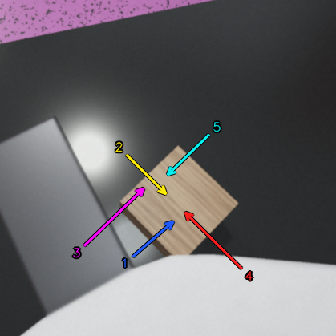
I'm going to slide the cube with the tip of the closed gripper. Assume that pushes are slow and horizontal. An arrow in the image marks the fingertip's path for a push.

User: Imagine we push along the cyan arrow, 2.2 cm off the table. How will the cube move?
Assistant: It slides, and turns counterclockwise by about 20° (seen from above).
